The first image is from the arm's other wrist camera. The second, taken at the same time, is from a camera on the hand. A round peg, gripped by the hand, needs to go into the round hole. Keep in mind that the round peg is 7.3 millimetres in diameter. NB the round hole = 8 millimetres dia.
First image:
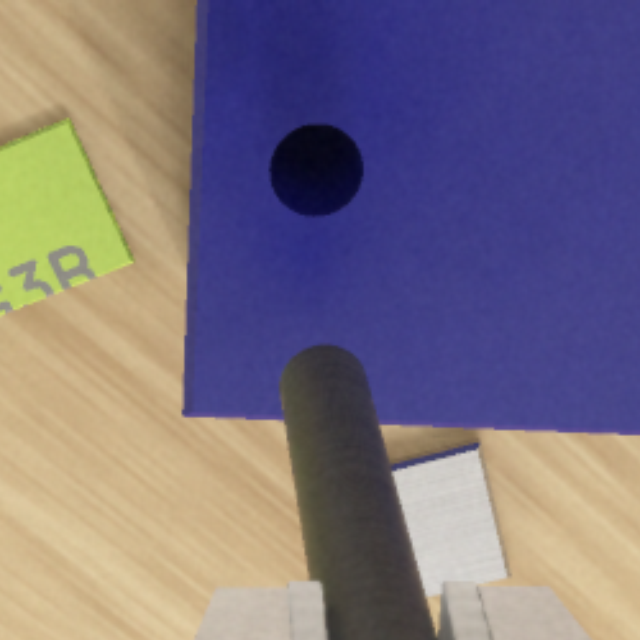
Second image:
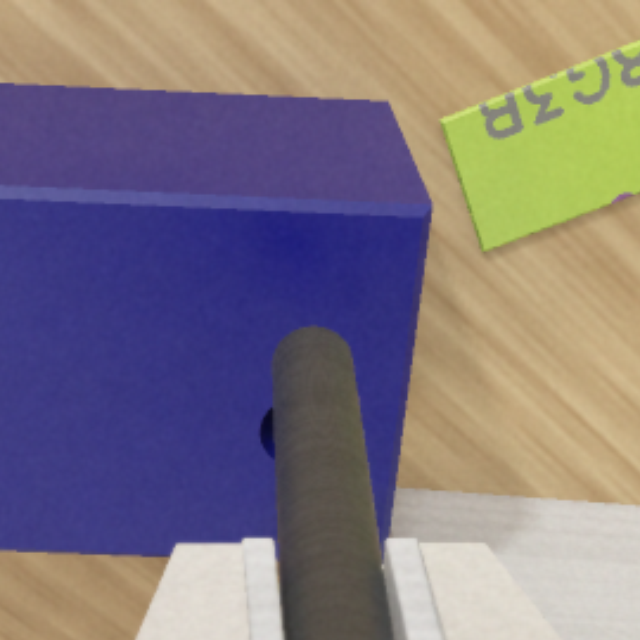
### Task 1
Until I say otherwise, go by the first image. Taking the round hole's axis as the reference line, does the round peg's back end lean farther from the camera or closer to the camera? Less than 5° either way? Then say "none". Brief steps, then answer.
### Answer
If it were straight, the round peg would be seen about 24° from end-on
It's seen about 24° from end-on
Its back end leans 24 - 24 = 0°
Answer: none

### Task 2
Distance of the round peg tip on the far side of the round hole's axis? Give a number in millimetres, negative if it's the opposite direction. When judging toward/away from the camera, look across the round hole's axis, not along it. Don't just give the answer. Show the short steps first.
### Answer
The first image: leading end at (323, 385), round hole at (316, 170)
The second image: leading end at (312, 364), round hole at (299, 431)
Let g be the gap along the axis, d the offset away from the first image's camera, and s the offset to the right in the first image
s ≈ -2.0 mm
In the first image it looks 16.9 mm out along the axis: 0.29 g + 0.96 d + 0.02 s = 16.9
In the second image it looks -5.8 mm out along the axis: 0.45 g - 0.89 d = -5.8
Solving: g = 13.8 mm, d = 13.5 mm
Answer: 13.5

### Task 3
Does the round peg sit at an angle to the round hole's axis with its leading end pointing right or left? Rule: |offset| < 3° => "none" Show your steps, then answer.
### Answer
Leading end at (323, 385)
30 mm back along its center line: (362, 567)
If it were straight, that would be at (346, 567)
The difference has a component of 15.5 px right
At about 14.99 px/mm, that's 15.5 / 14.99 = 1.0 mm
Its back end leans asin(1.0 / 30) = 2° that way, so its leading end points left
Answer: none

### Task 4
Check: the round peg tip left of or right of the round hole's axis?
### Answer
left

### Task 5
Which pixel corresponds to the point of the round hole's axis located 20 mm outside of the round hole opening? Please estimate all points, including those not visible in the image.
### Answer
(329, 249)

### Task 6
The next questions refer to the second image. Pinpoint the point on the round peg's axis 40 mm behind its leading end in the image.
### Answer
(334, 608)

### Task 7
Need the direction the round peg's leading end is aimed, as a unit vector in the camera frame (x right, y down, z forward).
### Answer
[0.03, -0.52, 0.85]

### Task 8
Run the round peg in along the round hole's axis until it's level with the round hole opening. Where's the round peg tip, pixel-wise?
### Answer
(301, 305)

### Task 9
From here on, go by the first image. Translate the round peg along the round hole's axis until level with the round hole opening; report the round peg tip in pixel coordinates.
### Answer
(315, 322)
